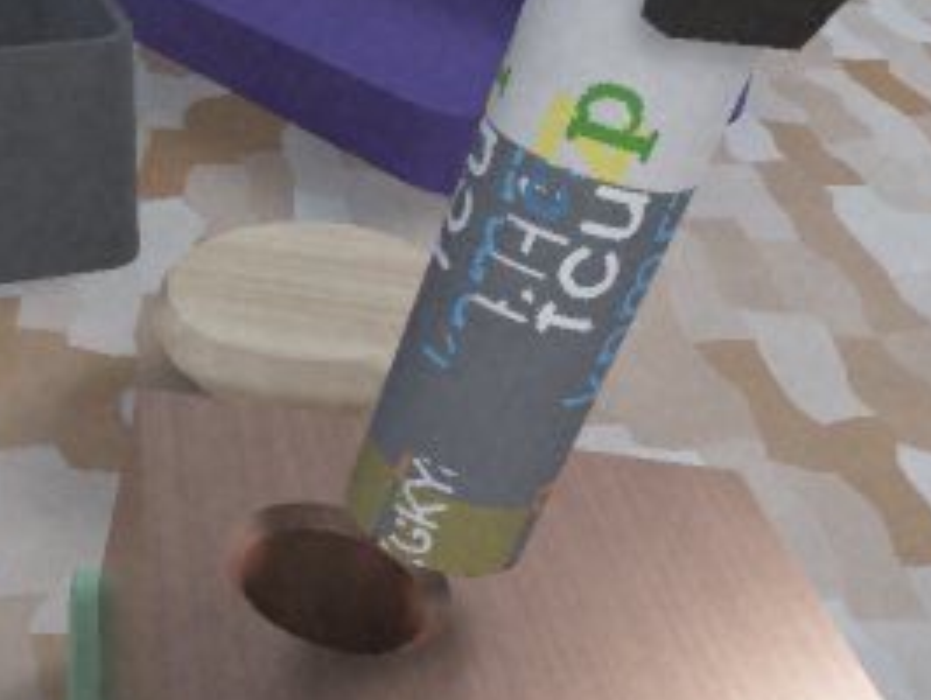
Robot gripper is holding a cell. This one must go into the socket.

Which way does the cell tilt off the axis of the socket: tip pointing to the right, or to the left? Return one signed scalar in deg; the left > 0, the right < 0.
2
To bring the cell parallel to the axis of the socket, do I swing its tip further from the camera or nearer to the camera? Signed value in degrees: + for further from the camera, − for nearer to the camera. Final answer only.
3
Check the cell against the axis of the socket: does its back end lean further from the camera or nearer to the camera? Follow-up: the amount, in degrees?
3° further
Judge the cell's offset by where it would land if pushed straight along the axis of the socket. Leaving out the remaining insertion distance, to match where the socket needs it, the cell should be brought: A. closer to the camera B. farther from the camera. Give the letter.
A
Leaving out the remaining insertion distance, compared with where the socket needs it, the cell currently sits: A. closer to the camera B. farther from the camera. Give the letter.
B
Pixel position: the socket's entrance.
(338, 573)
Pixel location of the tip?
(432, 521)
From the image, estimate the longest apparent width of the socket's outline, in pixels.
194
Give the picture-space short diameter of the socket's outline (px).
115
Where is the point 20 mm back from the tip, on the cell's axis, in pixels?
(507, 344)
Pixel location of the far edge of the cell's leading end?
(446, 478)
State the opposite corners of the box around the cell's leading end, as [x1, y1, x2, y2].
[343, 468, 520, 579]
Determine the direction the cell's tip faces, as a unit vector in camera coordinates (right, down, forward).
[-0.23, 0.78, 0.58]
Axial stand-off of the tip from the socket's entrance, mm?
6.6 mm
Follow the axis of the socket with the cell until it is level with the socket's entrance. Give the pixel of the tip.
(413, 572)
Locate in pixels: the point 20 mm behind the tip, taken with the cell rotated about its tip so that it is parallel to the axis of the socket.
(500, 346)
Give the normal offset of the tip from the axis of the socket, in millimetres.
8.3
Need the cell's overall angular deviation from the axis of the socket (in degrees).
3
